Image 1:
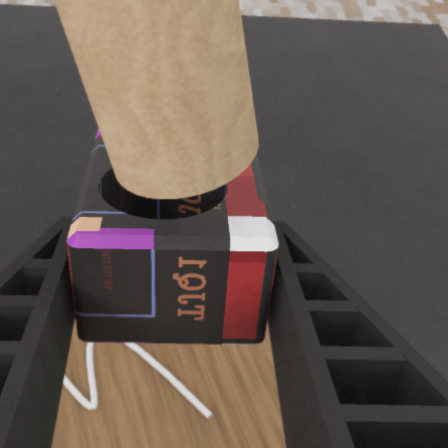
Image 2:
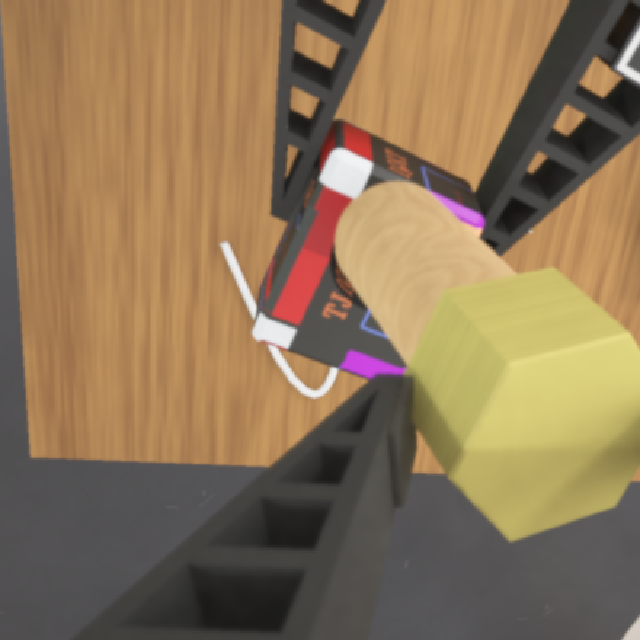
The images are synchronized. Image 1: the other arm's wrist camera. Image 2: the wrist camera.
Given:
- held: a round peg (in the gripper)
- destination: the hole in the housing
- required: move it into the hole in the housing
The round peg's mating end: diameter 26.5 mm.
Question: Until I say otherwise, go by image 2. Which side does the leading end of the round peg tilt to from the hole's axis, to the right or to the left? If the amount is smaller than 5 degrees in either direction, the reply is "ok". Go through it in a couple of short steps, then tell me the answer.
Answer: Leading end at [393, 240]
50 mm back along its center line: [483, 344]
If it were straight, that would be at [410, 355]
The difference has a component of 73.8 px to the right
At about 5.68 px/mm, that's 73.8 / 5.68 = 13.0 mm
Its rear end leans asin(13.0 / 50) = 15° that way, so its leading end points to the left
Answer: Left

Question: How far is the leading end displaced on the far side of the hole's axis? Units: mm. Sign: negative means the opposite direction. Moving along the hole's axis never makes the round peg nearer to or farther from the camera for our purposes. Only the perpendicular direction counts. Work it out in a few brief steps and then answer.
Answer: Image 2: leading end at [393, 240], hole at [386, 264]
Image 1: leading end at [185, 152], hole at [163, 184]
Let g be the gap along the axis, d the offset away from image 2's camera, and s the offset to the right in image 2
s ≈ 2.4 mm
In image 2 it looks -5.2 mm out along the axis: 0.42 g + 0.91 d - 0.01 s = -5.2
In image 1 it looks 5.9 mm out along the axis: 0.87 g + 0.42 d - 0.25 s = 5.9
Solving: g = 13.1 mm, d = -11.8 mm
Answer: -11.8

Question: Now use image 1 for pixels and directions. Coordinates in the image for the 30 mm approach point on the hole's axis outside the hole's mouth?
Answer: [164, 38]

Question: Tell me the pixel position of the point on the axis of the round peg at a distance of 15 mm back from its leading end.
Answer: [166, 76]

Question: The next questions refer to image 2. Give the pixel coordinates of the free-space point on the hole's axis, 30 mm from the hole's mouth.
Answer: [393, 324]

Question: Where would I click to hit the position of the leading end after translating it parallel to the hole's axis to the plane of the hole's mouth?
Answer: [390, 217]

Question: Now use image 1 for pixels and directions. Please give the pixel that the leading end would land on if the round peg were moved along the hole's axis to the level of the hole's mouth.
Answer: [183, 213]

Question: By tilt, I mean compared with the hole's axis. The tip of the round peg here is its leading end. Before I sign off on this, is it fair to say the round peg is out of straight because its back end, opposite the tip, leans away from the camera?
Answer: No

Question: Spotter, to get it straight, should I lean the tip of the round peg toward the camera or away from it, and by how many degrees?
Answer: Toward the camera, 7°
